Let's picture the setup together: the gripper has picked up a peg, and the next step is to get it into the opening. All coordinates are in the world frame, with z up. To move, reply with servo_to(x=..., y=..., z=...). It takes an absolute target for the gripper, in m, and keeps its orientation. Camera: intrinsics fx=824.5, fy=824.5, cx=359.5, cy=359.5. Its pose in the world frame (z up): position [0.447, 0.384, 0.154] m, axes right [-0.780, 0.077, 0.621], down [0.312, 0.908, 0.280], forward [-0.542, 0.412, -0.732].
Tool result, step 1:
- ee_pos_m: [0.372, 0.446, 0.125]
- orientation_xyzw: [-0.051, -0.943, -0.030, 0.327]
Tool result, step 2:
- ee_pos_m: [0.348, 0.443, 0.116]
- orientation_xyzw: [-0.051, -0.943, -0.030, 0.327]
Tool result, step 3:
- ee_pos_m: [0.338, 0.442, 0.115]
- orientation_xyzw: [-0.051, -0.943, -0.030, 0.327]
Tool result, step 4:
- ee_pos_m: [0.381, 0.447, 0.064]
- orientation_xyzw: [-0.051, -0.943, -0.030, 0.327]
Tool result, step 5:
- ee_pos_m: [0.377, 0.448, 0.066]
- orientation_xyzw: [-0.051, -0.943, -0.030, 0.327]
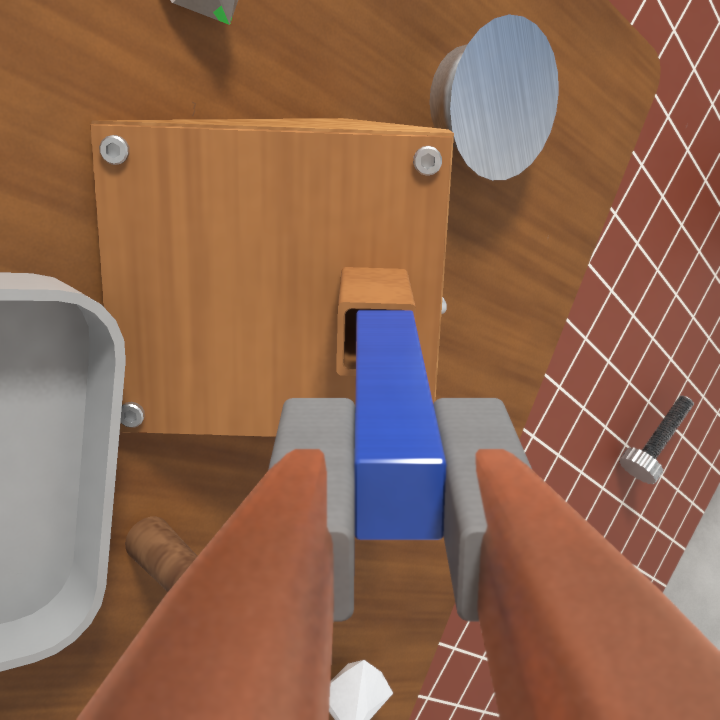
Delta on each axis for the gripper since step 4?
[-0.004, 0.001, 0.002]
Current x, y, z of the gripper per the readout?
[0.377, 0.448, 0.066]
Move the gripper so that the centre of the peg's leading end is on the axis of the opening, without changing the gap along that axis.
servo_to(x=0.379, y=0.449, z=0.065)
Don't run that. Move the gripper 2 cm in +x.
servo_to(x=0.397, y=0.448, z=0.066)
